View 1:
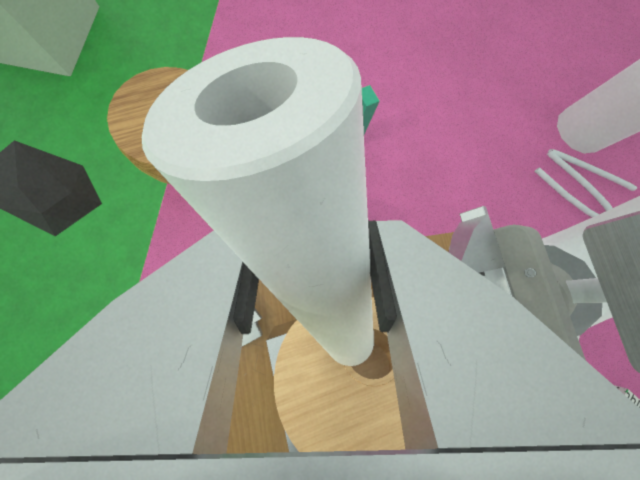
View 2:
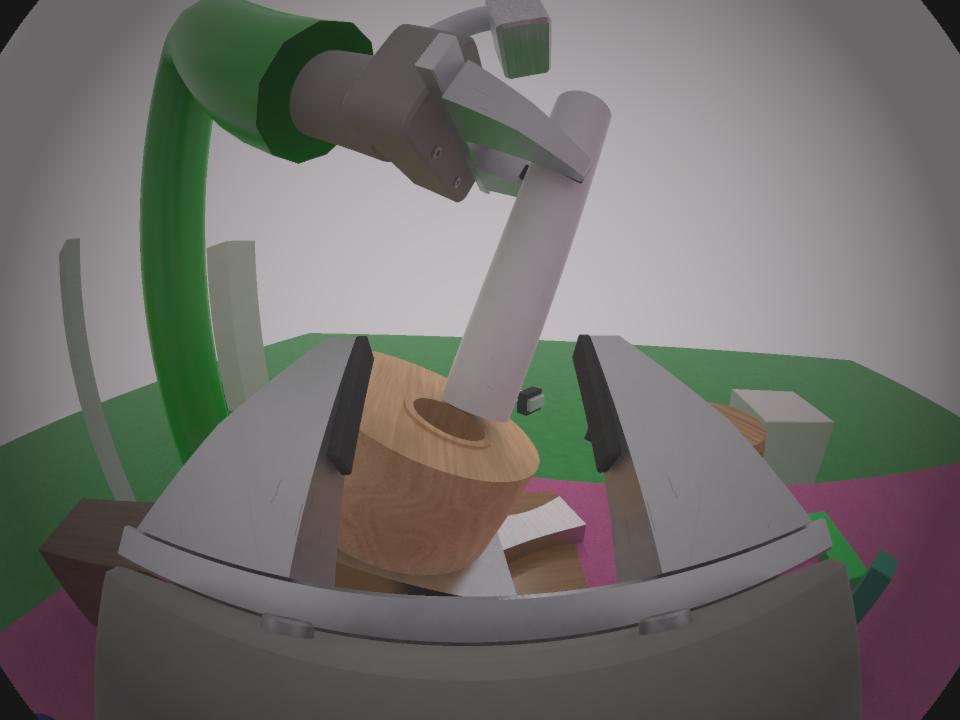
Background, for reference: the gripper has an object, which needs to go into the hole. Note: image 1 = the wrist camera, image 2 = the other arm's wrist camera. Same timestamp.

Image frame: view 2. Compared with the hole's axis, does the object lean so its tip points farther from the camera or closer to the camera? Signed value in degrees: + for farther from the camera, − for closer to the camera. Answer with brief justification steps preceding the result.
If it were straight, the object would be seen about 74° from end-on
It's seen about 82° from end-on
Its tail end leans 82 - 74 = 8° farther from the camera, so its tip points closer to the camera
=> -8
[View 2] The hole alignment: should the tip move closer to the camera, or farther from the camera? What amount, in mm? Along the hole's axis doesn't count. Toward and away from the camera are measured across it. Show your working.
View 2: tip at [474, 408], hole at [449, 418]
View 1: tip at [349, 339], hole at [370, 352]
Let g be the gap along the axis, d the offset away from view 2's camera, and s the offset to the right in view 2
s ≈ 5.9 mm
In view 2 it looks 6.8 mm out along the axis: 0.94 g + 0.34 d - 0.01 s = 6.8
In view 1 it looks -12.0 mm across the axis (right is positive): -0.87 d - 0.49 s = -12.0
Solving: g = 3.5 mm, d = 10.5 mm
=> closer, 10.5 mm
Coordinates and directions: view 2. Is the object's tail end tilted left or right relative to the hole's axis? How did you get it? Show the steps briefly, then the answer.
Tip at [474, 408]
50 mm back along its center line: [524, 273]
If it were straight, that would be at [542, 276]
The difference has a component of 16.8 px left
At about 2.96 px/mm, that's 16.8 / 2.96 = 5.7 mm
Its tail end leans asin(5.7 / 50) = 7° that way, so its tip points right
=> left
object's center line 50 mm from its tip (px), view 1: [337, 311]
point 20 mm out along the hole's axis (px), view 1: [375, 339]
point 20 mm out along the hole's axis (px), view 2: [477, 362]
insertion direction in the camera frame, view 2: [-0.44, 0.88, 0.16]
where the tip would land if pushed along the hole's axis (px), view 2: [470, 417]
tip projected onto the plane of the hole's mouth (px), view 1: [349, 341]
